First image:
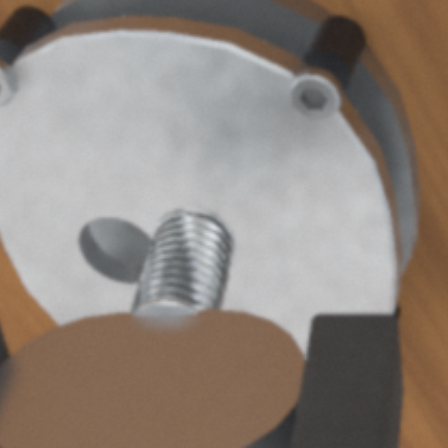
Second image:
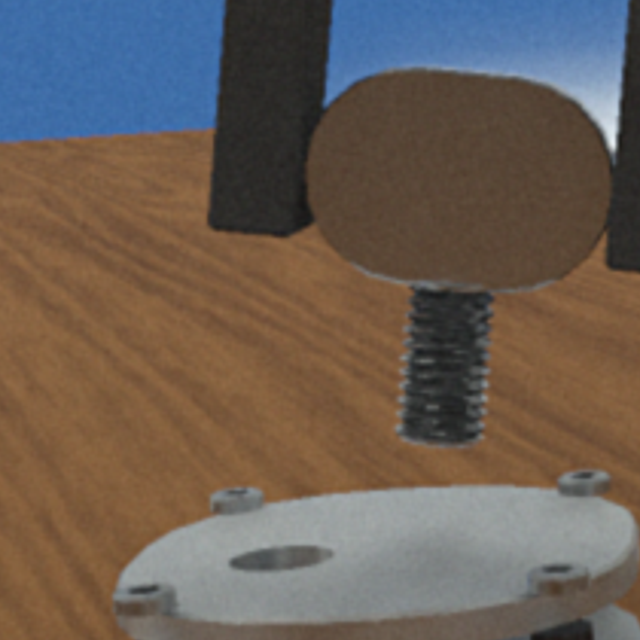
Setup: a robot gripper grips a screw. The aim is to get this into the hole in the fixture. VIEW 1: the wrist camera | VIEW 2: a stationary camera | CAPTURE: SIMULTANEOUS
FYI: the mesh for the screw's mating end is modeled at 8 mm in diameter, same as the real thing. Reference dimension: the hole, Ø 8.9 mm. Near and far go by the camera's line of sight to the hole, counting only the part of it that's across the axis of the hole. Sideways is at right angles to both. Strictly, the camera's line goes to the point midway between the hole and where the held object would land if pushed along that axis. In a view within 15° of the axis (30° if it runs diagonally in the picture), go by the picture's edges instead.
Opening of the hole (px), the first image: [119, 251]
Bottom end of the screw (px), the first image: [196, 237]
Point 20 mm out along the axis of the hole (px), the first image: [47, 377]
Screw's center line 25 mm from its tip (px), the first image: [147, 417]
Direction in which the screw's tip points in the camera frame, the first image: [0.00, -0.67, 0.74]
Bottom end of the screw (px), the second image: [439, 438]
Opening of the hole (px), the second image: [281, 558]
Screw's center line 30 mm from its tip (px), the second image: [468, 103]
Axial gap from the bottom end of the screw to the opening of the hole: 8.0 mm
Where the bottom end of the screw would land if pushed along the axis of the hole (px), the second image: [444, 527]
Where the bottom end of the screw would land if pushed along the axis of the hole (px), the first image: [220, 190]

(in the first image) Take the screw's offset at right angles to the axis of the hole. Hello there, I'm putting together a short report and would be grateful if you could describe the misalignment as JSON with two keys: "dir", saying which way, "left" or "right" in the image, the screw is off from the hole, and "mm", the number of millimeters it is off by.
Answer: {"dir": "right", "mm": 6.1}

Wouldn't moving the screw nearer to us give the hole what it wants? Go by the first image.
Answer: No

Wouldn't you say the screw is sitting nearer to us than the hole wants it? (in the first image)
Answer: Yes

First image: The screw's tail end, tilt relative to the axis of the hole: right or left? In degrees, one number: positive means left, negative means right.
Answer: -7.1

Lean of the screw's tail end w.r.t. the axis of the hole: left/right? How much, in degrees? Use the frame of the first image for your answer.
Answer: Right, 7.1°
